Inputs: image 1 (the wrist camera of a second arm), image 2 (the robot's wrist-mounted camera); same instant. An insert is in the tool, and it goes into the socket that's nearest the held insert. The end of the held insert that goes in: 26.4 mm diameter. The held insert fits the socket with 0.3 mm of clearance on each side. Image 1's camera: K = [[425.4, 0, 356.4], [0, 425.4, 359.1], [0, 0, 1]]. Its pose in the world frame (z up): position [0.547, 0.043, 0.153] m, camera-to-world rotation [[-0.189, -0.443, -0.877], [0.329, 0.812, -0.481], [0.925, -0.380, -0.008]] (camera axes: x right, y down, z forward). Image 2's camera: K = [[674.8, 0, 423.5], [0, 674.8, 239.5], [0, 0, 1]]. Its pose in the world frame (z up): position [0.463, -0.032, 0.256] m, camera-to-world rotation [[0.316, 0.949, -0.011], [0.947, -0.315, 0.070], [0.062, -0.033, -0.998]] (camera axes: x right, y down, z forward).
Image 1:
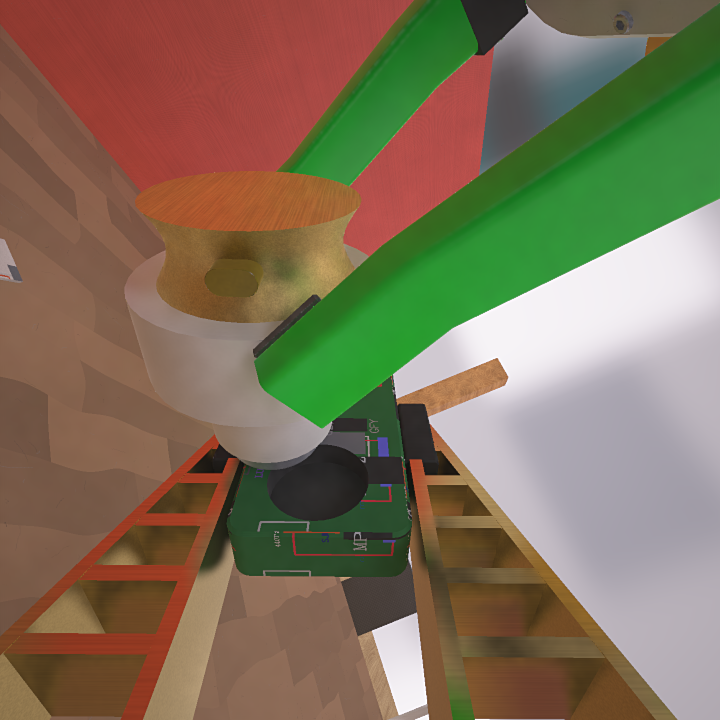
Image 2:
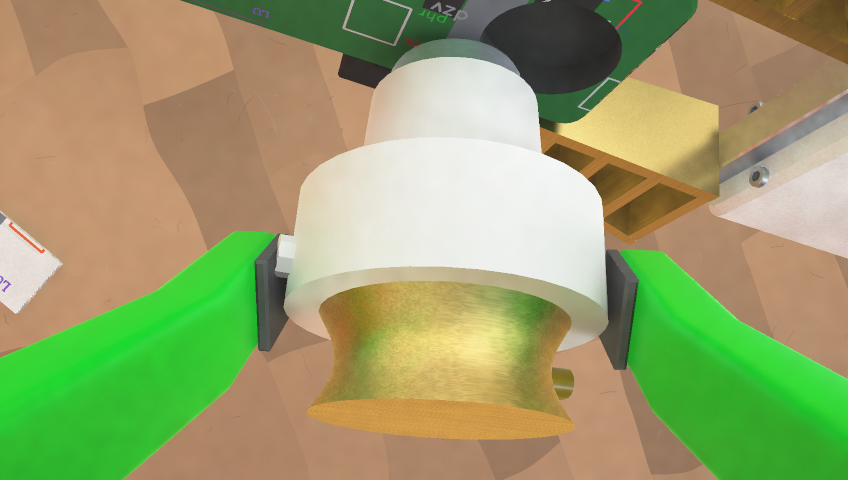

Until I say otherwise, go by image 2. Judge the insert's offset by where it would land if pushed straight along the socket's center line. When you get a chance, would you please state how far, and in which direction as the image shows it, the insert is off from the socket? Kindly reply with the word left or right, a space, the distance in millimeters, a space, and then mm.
left 17.4 mm

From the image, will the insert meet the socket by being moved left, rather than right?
No

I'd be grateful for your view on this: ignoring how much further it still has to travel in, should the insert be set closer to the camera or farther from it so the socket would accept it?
closer

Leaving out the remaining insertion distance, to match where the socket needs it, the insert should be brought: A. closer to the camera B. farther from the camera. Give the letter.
A

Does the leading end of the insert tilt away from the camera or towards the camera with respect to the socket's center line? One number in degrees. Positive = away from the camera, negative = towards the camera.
0

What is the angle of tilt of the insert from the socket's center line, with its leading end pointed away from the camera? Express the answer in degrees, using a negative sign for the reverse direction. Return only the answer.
0

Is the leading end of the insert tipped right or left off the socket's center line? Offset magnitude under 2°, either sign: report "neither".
left

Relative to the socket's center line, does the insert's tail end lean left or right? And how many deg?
5° right

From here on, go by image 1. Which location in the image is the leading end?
(276, 435)

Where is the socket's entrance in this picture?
(318, 478)

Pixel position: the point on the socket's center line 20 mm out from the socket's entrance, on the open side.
(315, 419)

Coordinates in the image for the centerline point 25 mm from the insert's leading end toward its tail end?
(269, 366)

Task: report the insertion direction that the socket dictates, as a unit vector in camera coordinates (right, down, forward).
[-0.01, 0.86, 0.51]

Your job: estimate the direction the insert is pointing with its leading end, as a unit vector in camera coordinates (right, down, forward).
[-0.04, 0.81, 0.58]

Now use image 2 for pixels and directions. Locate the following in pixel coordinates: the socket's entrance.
(548, 52)

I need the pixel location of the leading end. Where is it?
(455, 79)

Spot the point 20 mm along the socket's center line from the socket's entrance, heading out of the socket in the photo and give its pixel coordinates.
(540, 142)

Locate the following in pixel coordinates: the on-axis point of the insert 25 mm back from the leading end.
(450, 190)

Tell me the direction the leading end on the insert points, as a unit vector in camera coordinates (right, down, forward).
[0.06, -0.92, 0.39]

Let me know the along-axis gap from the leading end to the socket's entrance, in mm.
2.8

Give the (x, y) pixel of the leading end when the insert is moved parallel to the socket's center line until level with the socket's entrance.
(457, 68)

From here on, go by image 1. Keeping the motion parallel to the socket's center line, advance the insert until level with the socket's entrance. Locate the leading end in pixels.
(276, 443)

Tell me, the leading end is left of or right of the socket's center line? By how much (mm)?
10.6 mm left

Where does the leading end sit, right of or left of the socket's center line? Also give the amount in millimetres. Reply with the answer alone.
10.6 mm left

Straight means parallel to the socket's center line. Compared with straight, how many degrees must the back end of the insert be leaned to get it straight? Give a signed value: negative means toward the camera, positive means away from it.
+5°

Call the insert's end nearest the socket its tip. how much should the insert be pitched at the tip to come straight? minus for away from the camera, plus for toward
+5°
